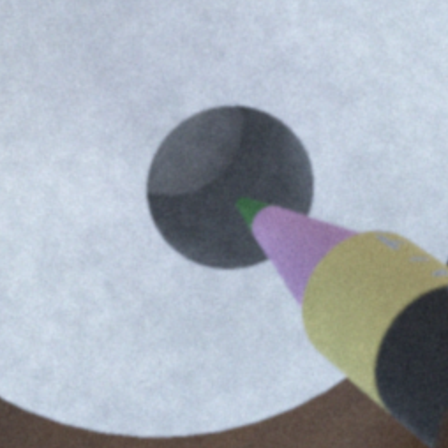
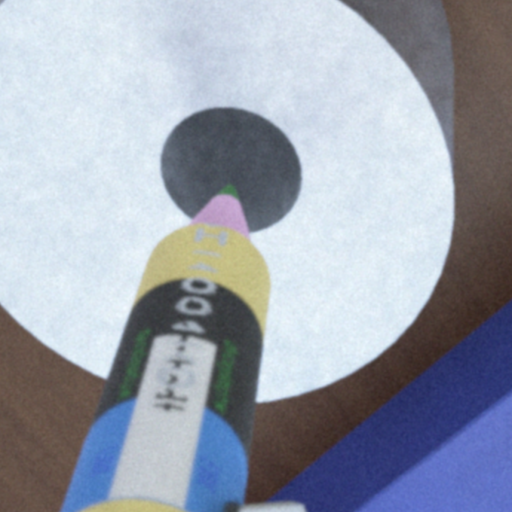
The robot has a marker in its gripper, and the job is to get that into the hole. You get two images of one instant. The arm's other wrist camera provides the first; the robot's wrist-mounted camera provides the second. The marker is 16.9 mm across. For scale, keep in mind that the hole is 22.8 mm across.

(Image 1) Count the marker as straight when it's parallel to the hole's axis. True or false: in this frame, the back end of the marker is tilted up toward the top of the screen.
False
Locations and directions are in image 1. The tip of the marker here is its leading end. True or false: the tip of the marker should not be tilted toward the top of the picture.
True
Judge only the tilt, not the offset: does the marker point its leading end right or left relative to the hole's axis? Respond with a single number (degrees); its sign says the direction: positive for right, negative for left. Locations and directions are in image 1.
-9.0
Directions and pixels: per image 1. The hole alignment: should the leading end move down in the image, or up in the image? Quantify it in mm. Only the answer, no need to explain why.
0 mm
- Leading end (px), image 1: (242, 203)
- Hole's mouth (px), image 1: (232, 189)
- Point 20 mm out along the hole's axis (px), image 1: (273, 232)
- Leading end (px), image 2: (229, 190)
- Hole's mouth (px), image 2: (231, 172)
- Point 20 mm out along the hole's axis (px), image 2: (213, 240)
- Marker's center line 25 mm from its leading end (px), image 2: (214, 253)
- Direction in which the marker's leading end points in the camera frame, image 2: [-0.02, -0.53, 0.85]
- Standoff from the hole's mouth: 5 mm
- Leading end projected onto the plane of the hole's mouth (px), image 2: (234, 173)
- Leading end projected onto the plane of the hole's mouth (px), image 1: (232, 192)
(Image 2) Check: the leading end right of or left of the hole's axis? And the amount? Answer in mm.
0 mm
